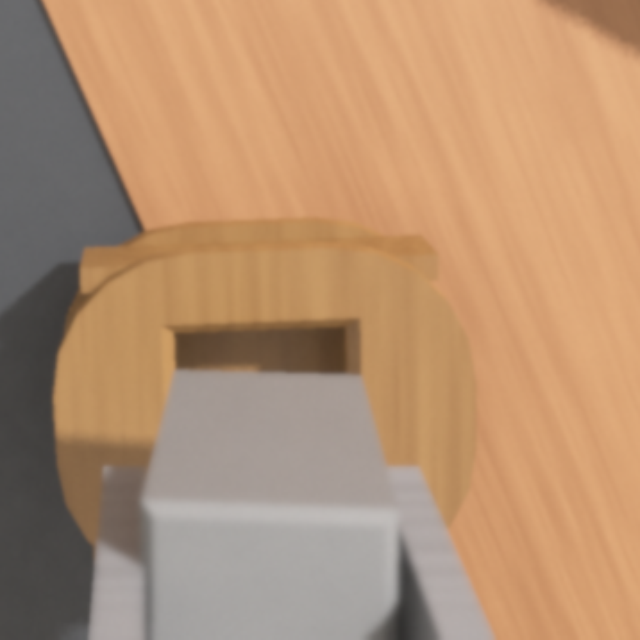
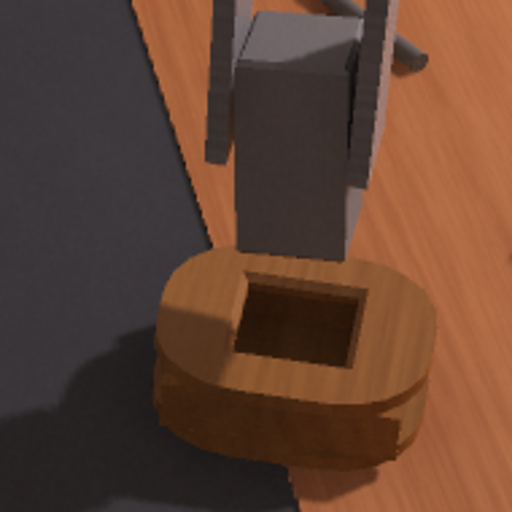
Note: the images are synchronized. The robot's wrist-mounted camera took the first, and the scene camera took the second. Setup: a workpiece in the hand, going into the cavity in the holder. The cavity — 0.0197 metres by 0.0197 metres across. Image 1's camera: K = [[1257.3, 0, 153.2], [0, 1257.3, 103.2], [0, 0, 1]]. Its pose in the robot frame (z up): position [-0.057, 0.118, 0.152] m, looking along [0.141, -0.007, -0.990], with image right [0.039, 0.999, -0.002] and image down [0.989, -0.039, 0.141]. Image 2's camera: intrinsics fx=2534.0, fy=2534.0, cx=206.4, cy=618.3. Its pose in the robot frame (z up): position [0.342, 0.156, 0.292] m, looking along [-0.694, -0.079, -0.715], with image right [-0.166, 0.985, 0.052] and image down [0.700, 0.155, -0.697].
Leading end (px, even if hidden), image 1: (266, 460)
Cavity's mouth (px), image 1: (263, 416)
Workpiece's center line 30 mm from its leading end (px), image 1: (267, 597)
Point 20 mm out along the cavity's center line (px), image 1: (280, 495)
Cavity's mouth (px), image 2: (296, 319)
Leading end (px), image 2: (299, 231)
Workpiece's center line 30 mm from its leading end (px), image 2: (301, 71)
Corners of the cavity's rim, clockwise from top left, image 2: (249, 276), (360, 292), (345, 363), (231, 346)
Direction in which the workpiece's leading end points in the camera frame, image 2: [0.02, 0.76, 0.65]
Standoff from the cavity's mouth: 16.9 mm
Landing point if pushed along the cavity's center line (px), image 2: (292, 309)
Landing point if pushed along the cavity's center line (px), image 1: (253, 397)

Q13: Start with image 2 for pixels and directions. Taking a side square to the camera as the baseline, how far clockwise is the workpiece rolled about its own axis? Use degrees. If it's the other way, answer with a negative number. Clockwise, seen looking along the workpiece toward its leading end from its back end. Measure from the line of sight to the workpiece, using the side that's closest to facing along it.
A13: 10

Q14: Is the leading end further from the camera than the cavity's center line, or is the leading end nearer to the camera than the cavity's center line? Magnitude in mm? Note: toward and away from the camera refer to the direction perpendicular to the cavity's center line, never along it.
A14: Further, 2.4 mm

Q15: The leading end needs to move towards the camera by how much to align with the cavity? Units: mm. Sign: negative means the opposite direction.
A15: 2.4

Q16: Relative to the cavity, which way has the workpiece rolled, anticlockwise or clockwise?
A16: Clockwise

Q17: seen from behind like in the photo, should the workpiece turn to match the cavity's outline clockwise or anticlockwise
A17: anticlockwise

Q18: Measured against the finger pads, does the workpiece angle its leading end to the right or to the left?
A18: Right

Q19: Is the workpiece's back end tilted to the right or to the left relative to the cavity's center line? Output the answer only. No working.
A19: Left

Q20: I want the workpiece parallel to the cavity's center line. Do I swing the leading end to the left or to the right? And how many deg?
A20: Left, 4 deg

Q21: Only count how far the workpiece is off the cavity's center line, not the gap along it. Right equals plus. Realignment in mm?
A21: 0.9 mm

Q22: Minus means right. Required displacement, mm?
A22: -0.9 mm

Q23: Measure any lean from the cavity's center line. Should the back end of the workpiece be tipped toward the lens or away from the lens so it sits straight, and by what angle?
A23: Toward the lens, 5°

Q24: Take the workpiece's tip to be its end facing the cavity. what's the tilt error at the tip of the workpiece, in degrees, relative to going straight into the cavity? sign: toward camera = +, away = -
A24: +5°
